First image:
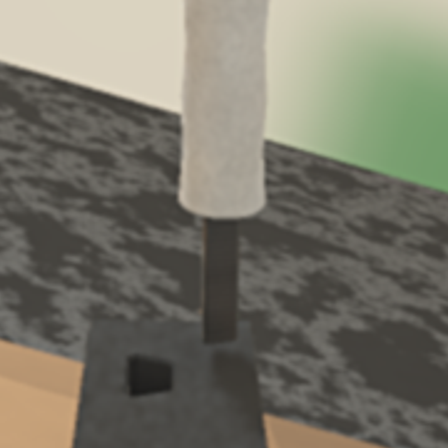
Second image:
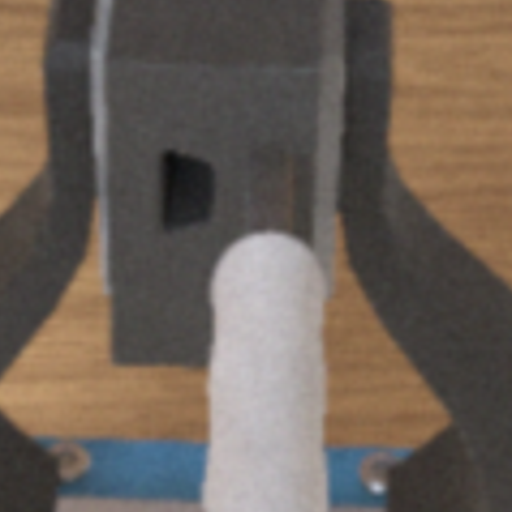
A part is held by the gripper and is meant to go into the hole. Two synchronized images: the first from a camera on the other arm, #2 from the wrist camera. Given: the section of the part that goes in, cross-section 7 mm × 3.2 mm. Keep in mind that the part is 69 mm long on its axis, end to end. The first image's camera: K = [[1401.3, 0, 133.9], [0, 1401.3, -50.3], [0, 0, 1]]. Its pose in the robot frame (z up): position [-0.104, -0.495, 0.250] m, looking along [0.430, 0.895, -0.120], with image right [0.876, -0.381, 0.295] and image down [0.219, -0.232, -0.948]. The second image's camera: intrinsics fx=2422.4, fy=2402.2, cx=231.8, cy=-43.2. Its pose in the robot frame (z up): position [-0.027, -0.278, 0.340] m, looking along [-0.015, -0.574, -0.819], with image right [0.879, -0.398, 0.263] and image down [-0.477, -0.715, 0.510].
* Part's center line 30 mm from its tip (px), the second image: (266, 476)
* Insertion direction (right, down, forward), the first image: [0.00, 0.99, 0.15]

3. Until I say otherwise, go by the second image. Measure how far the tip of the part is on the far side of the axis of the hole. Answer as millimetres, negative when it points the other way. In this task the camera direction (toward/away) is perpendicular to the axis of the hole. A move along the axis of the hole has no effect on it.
-4.0

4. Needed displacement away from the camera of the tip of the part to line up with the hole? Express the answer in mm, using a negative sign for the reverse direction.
+4.0
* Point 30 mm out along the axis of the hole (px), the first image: (150, 43)
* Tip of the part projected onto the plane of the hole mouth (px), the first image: (218, 356)
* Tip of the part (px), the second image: (270, 177)
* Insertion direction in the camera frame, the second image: [0.03, -0.55, 0.83]

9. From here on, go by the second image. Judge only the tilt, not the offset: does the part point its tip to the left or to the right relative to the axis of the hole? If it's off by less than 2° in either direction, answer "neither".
neither
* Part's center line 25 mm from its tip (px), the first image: (224, 60)
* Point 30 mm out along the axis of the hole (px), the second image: (164, 486)
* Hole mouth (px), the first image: (150, 374)
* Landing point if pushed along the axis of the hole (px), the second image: (271, 155)
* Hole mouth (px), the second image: (187, 193)
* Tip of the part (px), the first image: (219, 329)
